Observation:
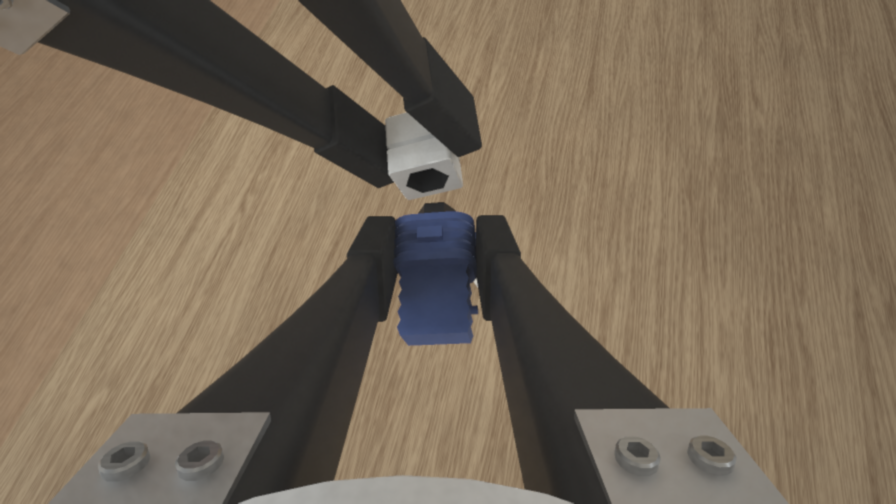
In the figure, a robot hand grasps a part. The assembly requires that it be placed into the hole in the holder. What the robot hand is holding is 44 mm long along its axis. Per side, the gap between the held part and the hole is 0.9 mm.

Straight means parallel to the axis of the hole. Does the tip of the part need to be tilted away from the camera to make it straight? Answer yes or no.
no

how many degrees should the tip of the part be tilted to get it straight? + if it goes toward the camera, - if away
+2°

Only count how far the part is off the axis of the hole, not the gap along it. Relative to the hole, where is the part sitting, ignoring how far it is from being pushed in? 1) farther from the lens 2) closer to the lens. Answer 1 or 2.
1

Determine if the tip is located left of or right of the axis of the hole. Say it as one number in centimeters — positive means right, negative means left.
0.21

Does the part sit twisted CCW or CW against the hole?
It sits twisted 8° CW.

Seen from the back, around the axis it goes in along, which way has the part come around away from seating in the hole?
Clockwise

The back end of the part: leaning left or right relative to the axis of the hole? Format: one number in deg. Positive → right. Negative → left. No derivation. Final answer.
-5

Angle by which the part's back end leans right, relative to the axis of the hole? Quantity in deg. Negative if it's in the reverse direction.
-5

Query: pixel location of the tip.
[436, 210]

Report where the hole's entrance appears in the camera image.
[427, 181]

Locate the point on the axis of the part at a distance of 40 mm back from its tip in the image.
[436, 326]

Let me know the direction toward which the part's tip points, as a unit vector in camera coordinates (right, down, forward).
[-0.01, -0.90, 0.43]

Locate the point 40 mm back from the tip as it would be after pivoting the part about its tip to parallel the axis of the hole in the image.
[449, 326]

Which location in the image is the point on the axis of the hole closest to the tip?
[429, 203]
